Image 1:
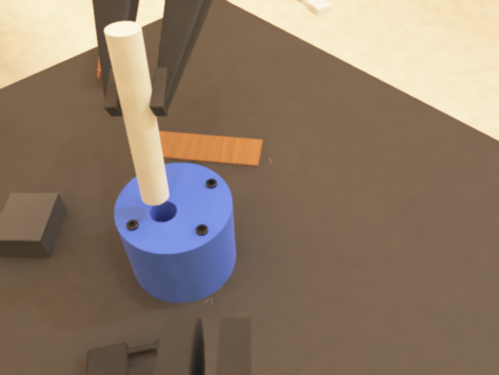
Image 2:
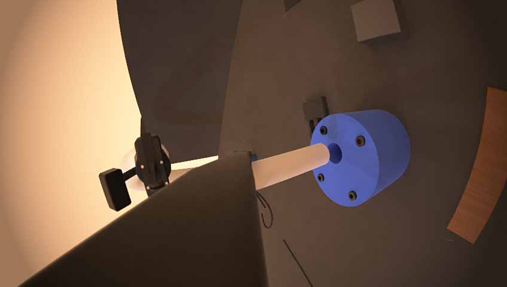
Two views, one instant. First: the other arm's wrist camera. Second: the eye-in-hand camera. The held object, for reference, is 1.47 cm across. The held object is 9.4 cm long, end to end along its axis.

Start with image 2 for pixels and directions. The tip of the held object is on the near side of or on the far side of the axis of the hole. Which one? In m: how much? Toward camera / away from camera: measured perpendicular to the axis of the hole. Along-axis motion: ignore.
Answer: Near side, 0.001 m
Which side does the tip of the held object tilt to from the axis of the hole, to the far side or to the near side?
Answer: Far side
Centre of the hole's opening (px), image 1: [163, 211]
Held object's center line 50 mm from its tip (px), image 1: [140, 119]
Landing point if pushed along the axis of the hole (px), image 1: [159, 211]
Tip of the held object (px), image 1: [155, 197]
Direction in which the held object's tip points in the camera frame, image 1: [0.01, 0.74, 0.67]
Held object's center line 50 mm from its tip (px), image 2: [258, 174]
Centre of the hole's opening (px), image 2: [334, 153]
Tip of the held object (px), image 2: [322, 153]
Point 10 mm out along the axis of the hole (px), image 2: [324, 156]
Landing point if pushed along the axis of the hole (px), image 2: [334, 150]
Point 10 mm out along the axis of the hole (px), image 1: [160, 200]
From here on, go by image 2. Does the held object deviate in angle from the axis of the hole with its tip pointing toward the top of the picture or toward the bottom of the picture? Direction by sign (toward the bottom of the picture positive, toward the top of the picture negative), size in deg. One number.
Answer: -2.8
